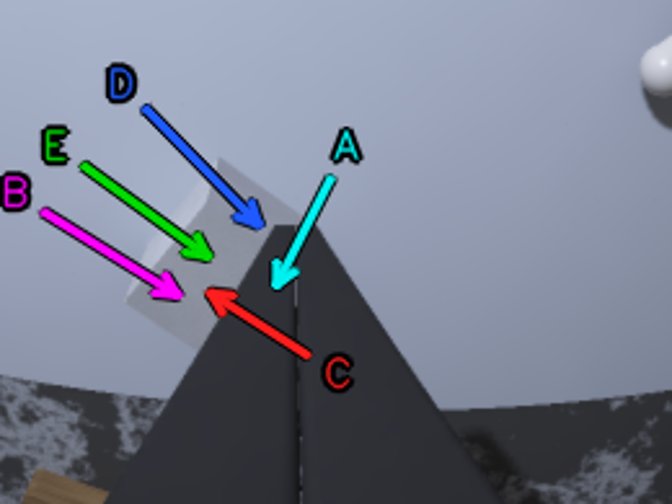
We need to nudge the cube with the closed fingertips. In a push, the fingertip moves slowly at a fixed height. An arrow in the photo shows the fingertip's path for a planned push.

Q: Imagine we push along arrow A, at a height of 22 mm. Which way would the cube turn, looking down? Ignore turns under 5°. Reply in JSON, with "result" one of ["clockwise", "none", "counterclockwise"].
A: {"result": "clockwise"}
